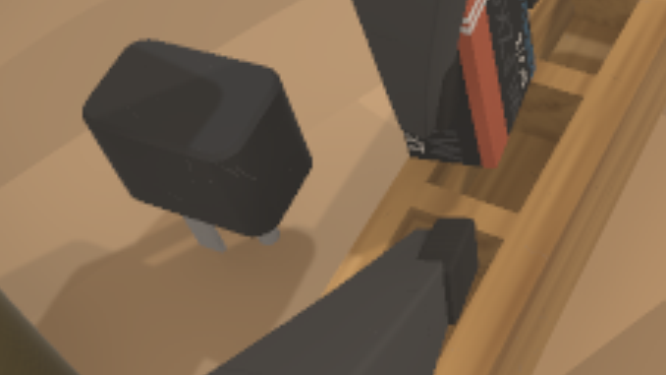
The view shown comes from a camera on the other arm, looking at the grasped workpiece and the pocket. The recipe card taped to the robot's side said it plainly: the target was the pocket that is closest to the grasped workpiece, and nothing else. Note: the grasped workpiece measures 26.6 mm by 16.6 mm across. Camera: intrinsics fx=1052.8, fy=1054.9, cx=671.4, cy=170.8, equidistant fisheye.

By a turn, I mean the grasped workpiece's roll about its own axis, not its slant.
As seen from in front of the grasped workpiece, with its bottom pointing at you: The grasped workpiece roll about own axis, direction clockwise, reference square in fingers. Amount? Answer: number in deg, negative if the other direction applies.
+10

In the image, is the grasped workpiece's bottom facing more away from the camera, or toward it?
Away
